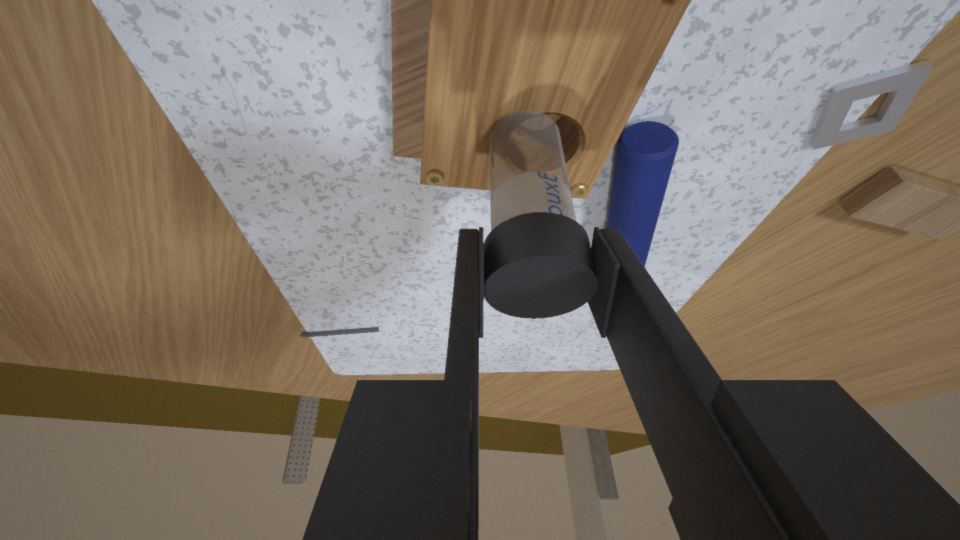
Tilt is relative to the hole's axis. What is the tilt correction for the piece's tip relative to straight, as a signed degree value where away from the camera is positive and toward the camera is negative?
-2.2°
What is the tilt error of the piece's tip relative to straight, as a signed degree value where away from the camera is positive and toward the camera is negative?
+2.2°
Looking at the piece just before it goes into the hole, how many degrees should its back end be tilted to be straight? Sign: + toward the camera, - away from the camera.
-2.2°
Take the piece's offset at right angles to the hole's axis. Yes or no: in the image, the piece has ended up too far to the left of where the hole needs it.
Yes
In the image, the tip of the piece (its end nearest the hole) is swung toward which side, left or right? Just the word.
right
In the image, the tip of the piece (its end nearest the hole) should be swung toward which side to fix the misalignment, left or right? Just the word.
left
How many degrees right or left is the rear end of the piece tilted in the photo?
1.9° left.
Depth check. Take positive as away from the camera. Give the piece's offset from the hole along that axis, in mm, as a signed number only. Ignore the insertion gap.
-7
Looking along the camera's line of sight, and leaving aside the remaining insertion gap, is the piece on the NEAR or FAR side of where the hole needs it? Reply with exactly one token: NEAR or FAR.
NEAR
